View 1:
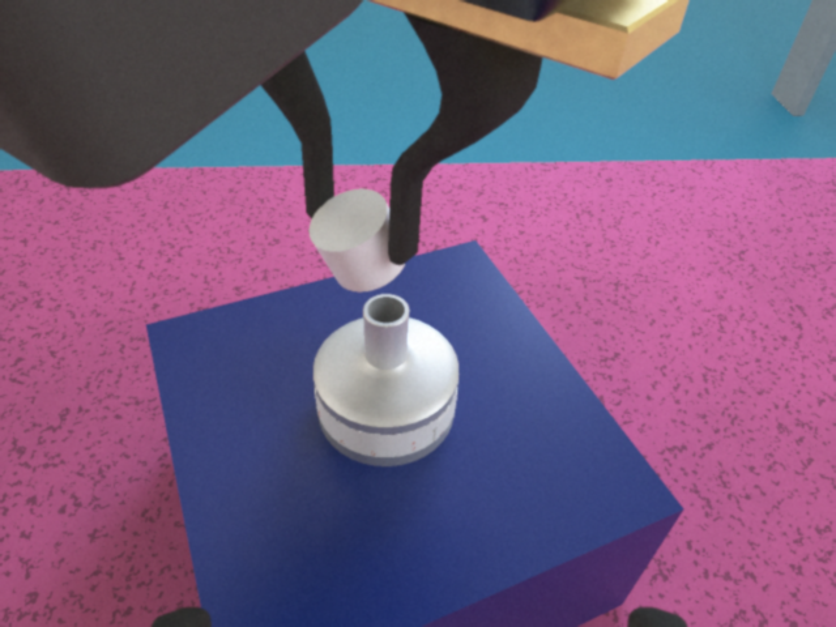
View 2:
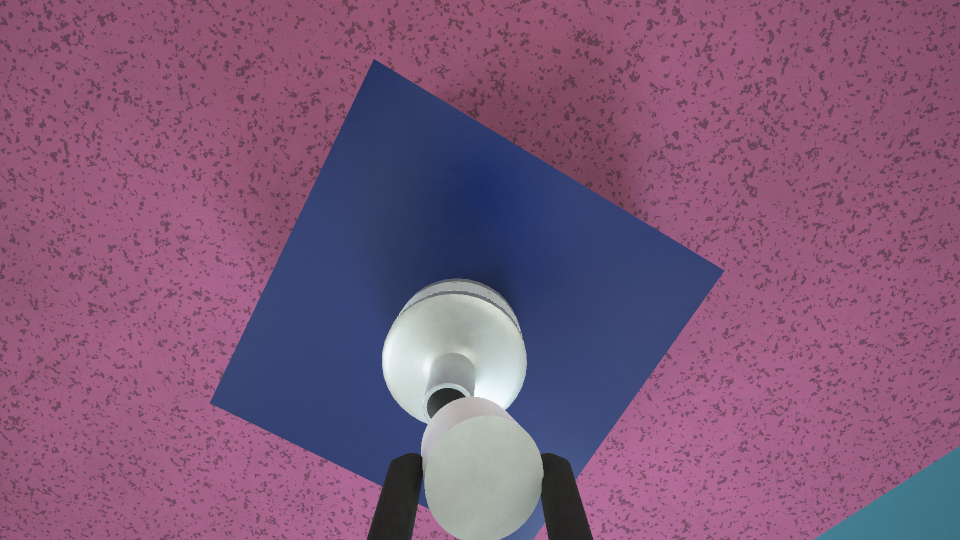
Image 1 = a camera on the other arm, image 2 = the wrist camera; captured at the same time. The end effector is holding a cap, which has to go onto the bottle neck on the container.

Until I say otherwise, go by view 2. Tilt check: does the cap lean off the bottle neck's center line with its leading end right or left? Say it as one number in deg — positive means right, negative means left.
-9

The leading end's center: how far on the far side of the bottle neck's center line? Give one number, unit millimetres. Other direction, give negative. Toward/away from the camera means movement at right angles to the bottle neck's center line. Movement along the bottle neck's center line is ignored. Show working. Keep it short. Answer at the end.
View 2: leading end at (470, 446), bottle neck at (448, 407)
View 1: leading end at (371, 261), bottle neck at (386, 309)
Let g be the gap along the axis, d the offset away from view 2's camera, and s the offset to the right in view 2
s ≈ 4.6 mm
In view 2 it looks 5.7 mm out along the axis: 0.51 g + 0.86 d - 0.05 s = 5.7
In view 1 it looks -3.2 mm across the axis (right is positive): 0.7 d - 0.72 s = -3.2
Solving: g = 11.4 mm, d = 0.2 mm
Final answer: 0.2

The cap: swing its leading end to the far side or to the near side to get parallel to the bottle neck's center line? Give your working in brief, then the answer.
Leading end at (470, 446)
10 mm back along its center line: (481, 469)
If it were straight, that would be at (468, 490)
The difference has a component of 19.3 px to the near side
At about 6.07 px/mm, that's 19.3 / 6.07 = 3.2 mm
Its rear end leans asin(3.2 / 10) = 19° that way, so its leading end points to the far side
Final answer: Near side

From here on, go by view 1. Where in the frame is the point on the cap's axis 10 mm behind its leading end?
(353, 229)

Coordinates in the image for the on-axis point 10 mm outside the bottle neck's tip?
(386, 275)

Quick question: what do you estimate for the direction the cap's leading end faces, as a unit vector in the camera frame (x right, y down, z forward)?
[0.29, 0.58, 0.76]

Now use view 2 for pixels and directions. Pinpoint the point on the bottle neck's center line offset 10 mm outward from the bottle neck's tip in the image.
(443, 439)

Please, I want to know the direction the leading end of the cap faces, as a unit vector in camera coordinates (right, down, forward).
[-0.18, 0.10, 0.98]

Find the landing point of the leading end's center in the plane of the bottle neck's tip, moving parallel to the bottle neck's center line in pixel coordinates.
(471, 410)

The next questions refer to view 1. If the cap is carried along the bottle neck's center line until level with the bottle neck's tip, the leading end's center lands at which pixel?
(372, 298)
